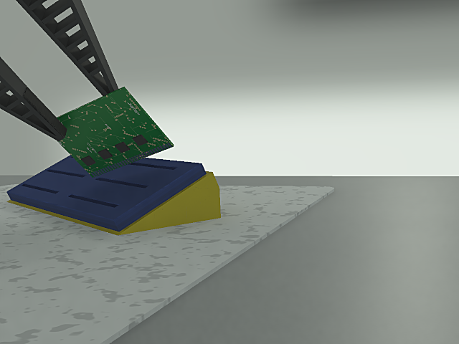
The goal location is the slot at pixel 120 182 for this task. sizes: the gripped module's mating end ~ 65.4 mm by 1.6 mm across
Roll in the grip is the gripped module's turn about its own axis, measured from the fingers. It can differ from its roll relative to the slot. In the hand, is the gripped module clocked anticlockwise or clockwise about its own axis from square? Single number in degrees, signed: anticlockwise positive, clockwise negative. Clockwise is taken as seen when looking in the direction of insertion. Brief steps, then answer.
Across its leading end, its midline runs from (94, 176) to (172, 146)
Square in the fingers, that would run from (91, 185) to (174, 137)
So it's rolled about 16° clockwise
Final answer: -16
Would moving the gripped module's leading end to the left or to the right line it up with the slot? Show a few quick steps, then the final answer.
Leading end at (132, 162), slot at (120, 182)
Gap along the axis ≈ 9.0 mm
Pushed straight in, it lands at (138, 174)
Its miss has a component of 19.2 px to the right
Scale that way ≈ 1.63 px/mm
Offset = 19.2 / 1.63 = 11.8 mm
Final answer: left
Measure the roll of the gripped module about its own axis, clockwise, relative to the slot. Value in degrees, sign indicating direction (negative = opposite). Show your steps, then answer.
Across its leading end, its midline runs from (94, 176) to (172, 146)
Matched to the slot, that would run from (107, 157) to (159, 167)
So it's rolled about 31° anticlockwise
Final answer: -31
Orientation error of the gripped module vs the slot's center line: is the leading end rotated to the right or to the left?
right
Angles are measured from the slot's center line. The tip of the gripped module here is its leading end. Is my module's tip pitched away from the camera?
Yes.
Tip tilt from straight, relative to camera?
11° away from the camera.
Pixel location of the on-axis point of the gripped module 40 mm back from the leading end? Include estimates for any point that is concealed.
(90, 116)
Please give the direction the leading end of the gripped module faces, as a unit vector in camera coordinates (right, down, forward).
[0.54, 0.66, 0.52]
